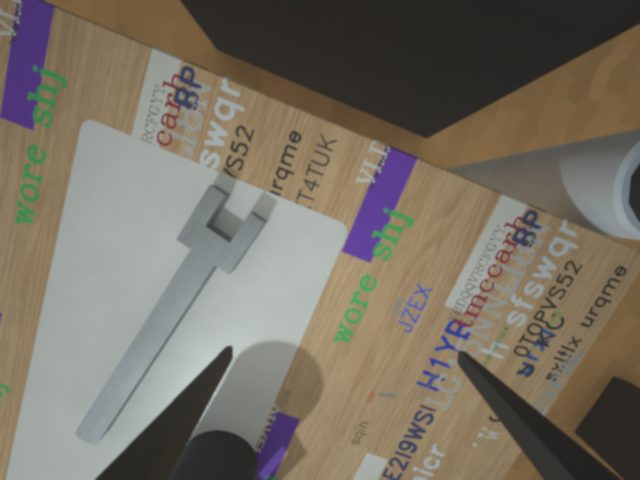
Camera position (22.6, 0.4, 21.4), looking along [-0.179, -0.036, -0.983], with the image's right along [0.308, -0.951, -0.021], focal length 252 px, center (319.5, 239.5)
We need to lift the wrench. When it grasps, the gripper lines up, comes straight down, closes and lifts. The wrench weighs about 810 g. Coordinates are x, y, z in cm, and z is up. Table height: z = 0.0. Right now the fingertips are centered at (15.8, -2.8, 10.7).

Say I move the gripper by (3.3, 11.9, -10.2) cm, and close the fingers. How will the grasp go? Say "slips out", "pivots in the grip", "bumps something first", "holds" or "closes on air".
pivots in the grip

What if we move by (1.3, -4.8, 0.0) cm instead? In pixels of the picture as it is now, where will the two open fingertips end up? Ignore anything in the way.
(337, 357) and (565, 362)

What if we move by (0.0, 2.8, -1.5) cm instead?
(192, 318) and (393, 322)

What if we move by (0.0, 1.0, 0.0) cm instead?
(211, 344) and (437, 349)

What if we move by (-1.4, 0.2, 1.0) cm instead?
(212, 390) and (452, 396)

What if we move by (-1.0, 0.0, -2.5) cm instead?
(243, 340) and (428, 344)

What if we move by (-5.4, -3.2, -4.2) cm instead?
(281, 395) and (438, 399)

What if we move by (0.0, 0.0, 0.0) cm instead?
(232, 351) and (457, 356)

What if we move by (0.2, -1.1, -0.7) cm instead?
(259, 345) and (473, 350)
